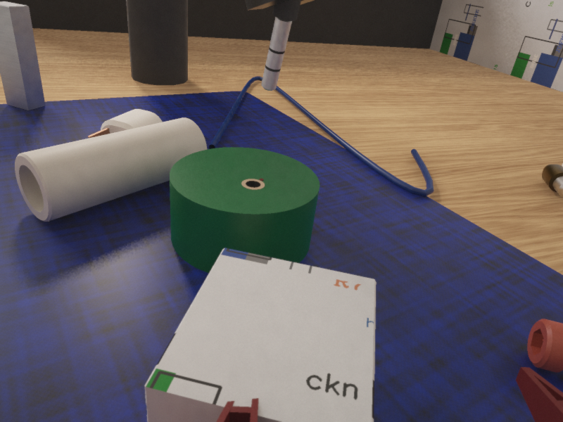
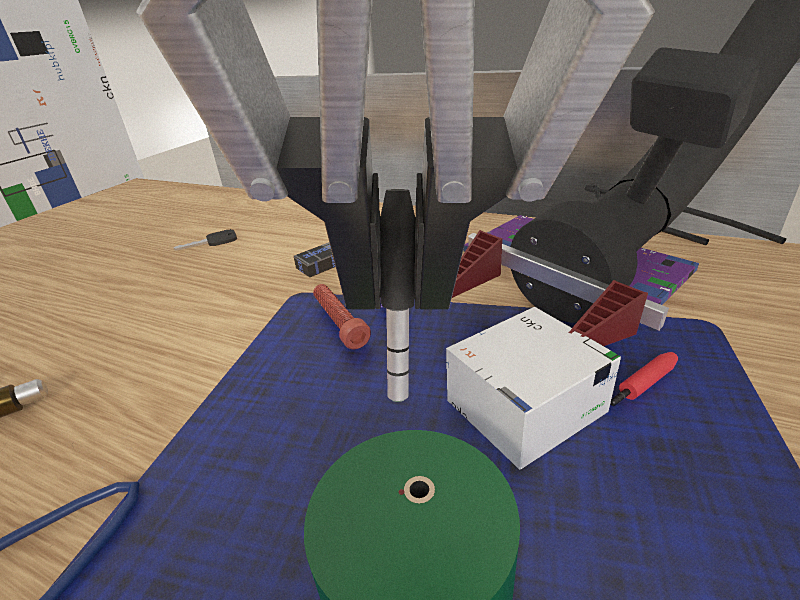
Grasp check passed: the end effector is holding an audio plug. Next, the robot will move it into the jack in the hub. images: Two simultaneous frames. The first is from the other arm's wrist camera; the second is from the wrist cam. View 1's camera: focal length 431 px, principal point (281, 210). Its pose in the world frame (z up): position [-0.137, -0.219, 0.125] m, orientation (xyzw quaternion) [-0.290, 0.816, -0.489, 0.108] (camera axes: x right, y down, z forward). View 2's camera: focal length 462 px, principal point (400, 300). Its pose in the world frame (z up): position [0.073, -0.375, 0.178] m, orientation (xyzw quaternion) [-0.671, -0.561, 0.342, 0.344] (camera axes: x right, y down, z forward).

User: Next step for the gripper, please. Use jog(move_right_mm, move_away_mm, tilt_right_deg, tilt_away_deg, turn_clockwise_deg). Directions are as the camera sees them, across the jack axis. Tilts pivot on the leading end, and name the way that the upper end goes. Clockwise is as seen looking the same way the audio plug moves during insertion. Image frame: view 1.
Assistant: jog(-2.9, -3.0, -7, 12, 0)

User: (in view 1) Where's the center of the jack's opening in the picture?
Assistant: (253, 184)

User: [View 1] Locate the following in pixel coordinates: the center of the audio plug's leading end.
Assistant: (268, 88)

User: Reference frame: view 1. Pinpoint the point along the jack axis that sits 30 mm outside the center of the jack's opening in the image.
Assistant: (258, 122)

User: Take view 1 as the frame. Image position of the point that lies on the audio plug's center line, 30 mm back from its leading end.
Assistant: (284, 15)

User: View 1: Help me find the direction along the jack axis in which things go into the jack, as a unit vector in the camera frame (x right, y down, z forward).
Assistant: [-0.11, 0.86, 0.50]

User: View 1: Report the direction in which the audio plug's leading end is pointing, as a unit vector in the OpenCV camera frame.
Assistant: [-0.22, 0.72, 0.66]

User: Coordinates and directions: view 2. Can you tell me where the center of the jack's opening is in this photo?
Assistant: (419, 489)

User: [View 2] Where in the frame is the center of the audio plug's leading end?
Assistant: (397, 398)

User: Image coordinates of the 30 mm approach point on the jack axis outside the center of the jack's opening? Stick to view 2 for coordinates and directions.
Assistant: (414, 430)

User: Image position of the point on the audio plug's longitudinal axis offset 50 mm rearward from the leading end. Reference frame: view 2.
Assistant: (397, 233)

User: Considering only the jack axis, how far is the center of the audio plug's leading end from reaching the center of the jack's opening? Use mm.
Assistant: 44 mm

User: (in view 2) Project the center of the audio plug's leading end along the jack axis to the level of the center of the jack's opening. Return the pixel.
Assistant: (407, 489)

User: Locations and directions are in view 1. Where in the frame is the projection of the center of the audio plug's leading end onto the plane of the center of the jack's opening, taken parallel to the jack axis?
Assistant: (259, 181)
